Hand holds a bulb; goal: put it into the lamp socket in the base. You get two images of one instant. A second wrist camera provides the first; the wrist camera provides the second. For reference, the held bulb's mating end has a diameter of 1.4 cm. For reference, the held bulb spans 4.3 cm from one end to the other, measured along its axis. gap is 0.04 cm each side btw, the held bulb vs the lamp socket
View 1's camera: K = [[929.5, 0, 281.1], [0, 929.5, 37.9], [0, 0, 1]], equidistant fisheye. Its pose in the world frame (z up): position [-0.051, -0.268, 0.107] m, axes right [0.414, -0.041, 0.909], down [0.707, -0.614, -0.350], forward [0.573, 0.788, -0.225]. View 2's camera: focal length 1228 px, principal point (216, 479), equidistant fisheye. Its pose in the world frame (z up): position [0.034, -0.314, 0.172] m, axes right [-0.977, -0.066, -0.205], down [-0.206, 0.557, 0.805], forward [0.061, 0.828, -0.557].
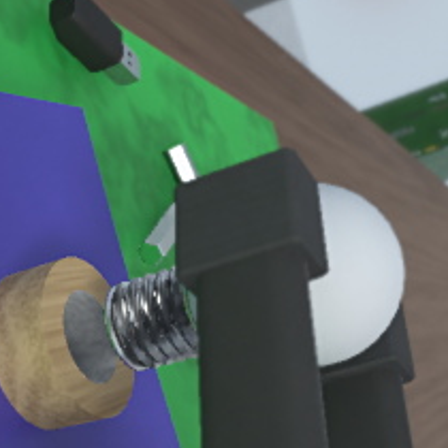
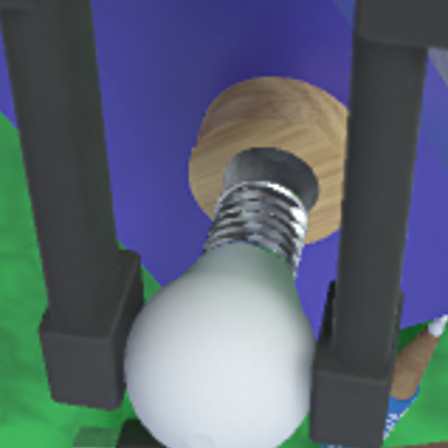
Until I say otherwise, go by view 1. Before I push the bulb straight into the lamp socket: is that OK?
Yes. It's lined up and straight, so slide it straight in.
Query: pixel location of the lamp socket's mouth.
(91, 336)
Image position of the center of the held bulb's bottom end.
(126, 328)
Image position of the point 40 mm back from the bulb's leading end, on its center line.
(379, 253)
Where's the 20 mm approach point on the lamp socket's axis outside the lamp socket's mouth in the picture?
(206, 304)
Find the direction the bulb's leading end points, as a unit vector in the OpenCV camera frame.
[-0.91, 0.35, 0.22]
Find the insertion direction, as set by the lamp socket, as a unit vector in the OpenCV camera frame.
[-0.91, 0.35, 0.23]
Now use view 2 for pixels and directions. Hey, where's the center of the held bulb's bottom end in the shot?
(263, 212)
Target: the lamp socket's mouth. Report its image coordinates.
(270, 185)
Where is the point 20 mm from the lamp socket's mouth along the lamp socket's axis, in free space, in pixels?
(245, 278)
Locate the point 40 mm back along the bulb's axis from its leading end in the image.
(205, 425)
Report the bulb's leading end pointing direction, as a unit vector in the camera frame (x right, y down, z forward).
[0.20, -0.80, 0.56]
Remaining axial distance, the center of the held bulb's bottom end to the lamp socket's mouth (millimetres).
6 mm
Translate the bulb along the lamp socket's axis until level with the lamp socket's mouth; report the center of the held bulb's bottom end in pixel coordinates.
(270, 184)
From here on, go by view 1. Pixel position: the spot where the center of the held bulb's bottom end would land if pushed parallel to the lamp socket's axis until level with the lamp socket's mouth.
(91, 337)
